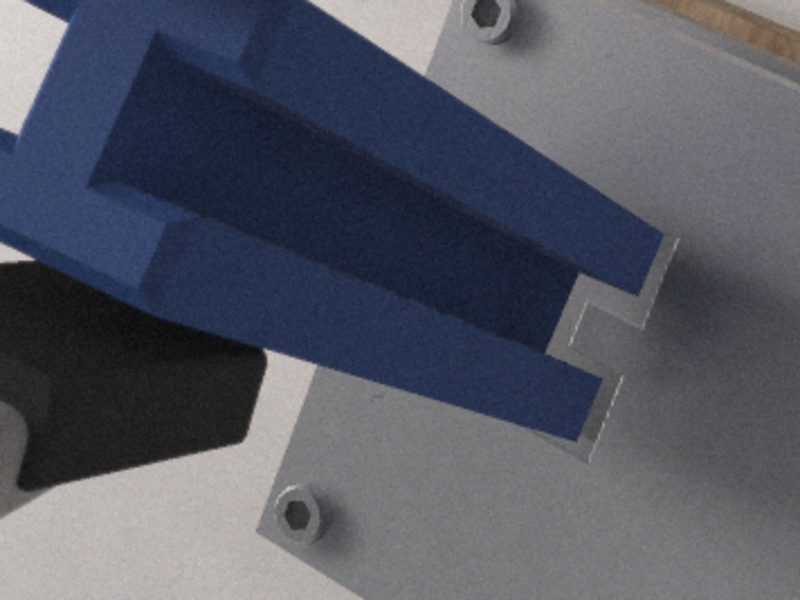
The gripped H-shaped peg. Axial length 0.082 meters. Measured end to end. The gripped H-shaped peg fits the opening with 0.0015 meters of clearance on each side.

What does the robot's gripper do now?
Swing the gripped H-shaped peg's back end 12.6° toward the bottom of the picture and 7.1° to the far side, pivoting on its tip. Turn it 4.2° clockwise, as seen from its back end. Shift the gripped H-shaped peg 3.9 mm to the far side. Then slide it straight in.
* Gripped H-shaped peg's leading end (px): [529, 299]
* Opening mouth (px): [530, 299]
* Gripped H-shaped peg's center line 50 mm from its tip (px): [307, 196]
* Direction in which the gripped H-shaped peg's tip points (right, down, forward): [0.36, 0.23, 0.90]
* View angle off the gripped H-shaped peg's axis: 23.4°
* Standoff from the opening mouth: 7.8 mm
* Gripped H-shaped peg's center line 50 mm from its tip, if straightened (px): [254, 341]
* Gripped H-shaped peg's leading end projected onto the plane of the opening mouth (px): [562, 294]
